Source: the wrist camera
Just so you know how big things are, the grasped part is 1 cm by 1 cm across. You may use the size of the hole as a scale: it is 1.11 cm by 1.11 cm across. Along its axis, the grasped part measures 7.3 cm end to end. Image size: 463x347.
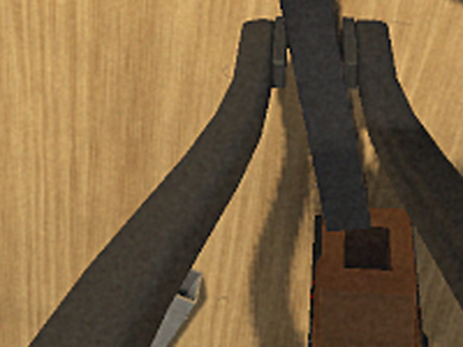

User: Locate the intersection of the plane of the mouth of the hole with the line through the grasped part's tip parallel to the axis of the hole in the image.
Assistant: [346, 260]
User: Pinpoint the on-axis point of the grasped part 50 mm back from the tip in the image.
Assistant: [313, 29]
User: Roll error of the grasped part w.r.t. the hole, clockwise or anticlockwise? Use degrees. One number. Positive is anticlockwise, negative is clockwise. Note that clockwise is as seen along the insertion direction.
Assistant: 3
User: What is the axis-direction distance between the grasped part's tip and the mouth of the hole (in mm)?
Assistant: 17 mm
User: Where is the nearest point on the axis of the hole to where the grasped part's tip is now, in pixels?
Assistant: [369, 196]
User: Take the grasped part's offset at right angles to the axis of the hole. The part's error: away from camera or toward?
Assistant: Toward the camera.
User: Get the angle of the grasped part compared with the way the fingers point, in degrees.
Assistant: 87°
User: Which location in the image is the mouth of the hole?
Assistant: [367, 247]
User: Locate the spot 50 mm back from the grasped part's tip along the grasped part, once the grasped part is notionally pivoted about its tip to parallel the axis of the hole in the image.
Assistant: [351, 28]
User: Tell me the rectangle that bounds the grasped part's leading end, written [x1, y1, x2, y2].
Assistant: [325, 189, 371, 232]
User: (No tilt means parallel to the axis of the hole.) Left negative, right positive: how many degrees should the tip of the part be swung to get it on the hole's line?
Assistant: -8°
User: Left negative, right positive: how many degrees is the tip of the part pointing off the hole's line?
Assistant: 8°
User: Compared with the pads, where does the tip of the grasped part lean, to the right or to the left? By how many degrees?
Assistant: right, 9°
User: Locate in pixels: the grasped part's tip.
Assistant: [347, 210]
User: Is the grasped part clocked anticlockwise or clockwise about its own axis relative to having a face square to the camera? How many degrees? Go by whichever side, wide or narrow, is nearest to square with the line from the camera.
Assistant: clockwise, 7°
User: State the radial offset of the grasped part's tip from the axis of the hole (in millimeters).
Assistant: 6 mm
